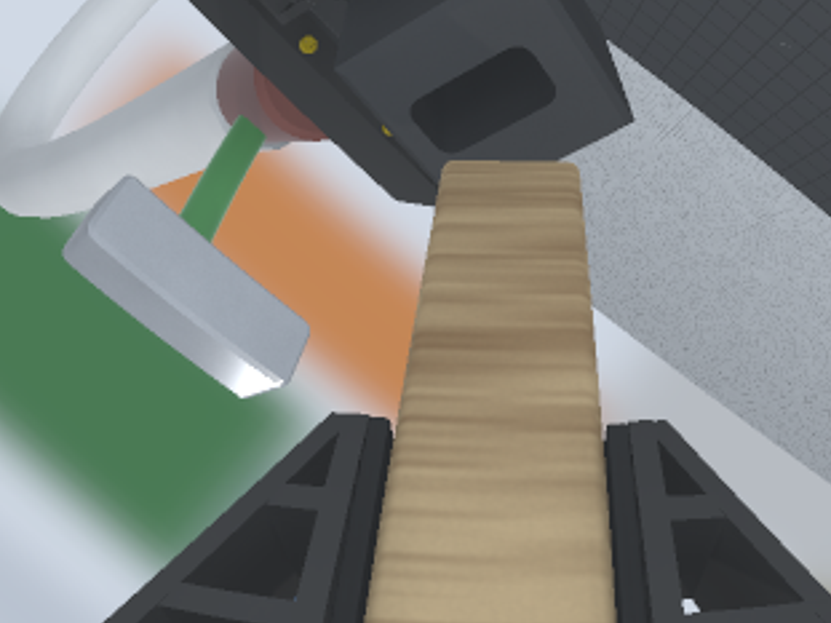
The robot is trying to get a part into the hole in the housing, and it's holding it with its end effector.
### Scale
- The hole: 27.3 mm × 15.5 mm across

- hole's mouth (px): [482, 102]
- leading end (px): [511, 190]
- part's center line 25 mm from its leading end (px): [506, 281]
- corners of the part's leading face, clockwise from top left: [441, 159], [580, 161], [577, 219], [444, 217]
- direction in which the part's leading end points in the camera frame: [0.02, -0.50, 0.86]
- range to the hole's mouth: 14.7 cm
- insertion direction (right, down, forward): [-0.09, -0.62, 0.78]
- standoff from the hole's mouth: 18.9 mm
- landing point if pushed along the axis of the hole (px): [503, 127]
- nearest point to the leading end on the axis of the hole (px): [488, 164]
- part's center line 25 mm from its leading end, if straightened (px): [523, 296]
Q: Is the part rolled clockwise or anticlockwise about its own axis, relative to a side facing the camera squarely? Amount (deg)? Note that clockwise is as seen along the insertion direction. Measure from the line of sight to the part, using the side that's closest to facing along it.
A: 2.2° anticlockwise
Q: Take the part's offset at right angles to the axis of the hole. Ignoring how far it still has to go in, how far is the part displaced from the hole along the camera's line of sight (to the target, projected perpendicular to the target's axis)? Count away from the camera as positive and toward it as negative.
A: +6.6 mm
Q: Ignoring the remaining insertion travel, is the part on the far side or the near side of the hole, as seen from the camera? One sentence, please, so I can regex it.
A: It is on the far side.
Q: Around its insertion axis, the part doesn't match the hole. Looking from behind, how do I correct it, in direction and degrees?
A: Counter-clockwise by 31.0°
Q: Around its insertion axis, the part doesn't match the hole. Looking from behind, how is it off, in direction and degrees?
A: Clockwise by 31.0°
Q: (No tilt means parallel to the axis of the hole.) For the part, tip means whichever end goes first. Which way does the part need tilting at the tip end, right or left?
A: Left
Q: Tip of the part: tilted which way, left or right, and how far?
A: 5.5° to the right
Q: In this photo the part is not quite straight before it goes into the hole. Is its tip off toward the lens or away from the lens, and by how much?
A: Away from the lens, 8.2°
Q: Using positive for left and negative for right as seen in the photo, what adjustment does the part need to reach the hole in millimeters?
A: +3.5 mm
